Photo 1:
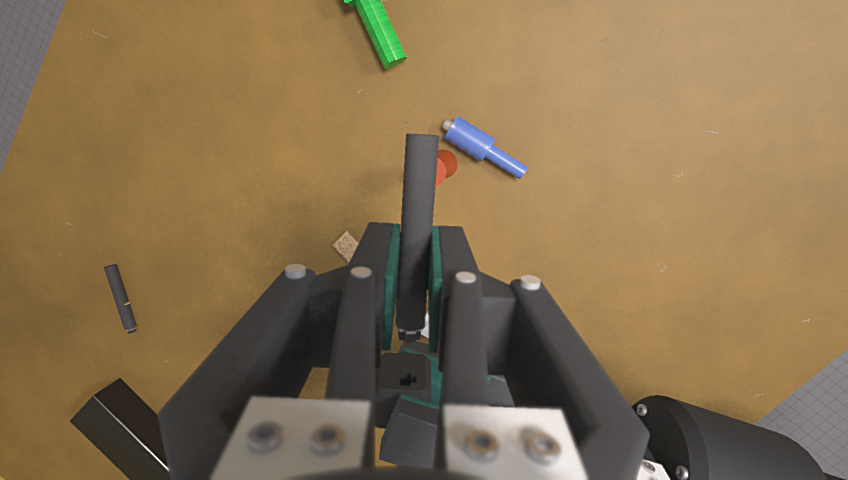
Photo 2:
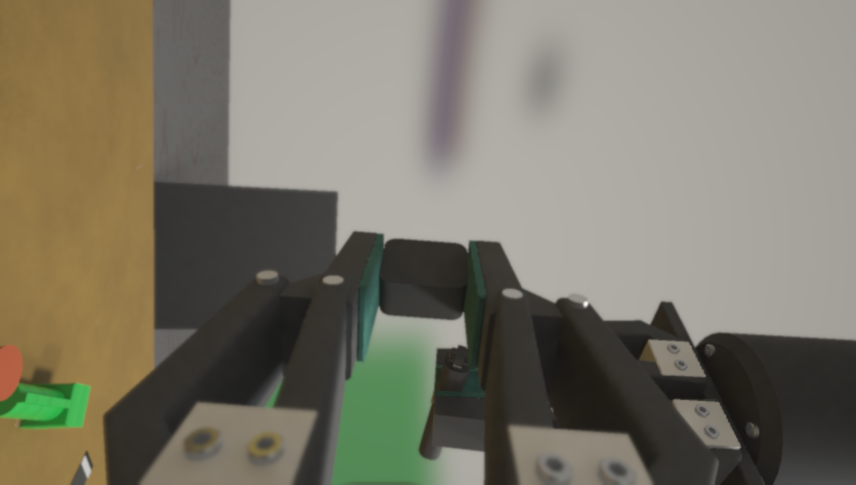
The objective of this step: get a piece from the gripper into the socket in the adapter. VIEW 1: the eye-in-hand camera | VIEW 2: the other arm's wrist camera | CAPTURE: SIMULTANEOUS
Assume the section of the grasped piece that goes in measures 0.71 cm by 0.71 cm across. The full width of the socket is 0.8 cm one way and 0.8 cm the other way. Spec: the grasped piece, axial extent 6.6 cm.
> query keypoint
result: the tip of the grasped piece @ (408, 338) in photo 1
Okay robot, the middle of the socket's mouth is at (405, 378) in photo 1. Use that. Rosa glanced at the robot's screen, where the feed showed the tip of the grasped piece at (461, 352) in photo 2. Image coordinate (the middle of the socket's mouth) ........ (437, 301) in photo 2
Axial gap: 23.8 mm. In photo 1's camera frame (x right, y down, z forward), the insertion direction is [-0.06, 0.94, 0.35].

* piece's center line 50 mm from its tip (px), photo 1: (419, 187)
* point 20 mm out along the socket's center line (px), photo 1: (407, 331)
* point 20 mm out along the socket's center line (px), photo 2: (433, 342)
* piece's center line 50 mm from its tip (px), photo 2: (436, 429)
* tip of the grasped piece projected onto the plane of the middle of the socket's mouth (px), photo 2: (468, 305)
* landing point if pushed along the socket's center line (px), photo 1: (405, 397)

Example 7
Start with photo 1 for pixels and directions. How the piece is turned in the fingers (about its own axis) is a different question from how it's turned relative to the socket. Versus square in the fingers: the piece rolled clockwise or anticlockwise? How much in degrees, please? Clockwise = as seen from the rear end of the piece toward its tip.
anticlockwise, 10.2°

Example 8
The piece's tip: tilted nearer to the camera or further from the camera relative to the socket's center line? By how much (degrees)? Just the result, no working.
nearer, 6.0°

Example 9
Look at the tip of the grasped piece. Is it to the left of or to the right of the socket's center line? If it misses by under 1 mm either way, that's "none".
none

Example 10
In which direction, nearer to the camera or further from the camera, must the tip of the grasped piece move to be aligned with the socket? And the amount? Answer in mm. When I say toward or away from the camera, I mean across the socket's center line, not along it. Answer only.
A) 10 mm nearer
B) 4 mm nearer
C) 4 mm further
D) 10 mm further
D

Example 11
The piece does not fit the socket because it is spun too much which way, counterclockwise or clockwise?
counterclockwise

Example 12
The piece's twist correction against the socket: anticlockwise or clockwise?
The twist correction is clockwise.
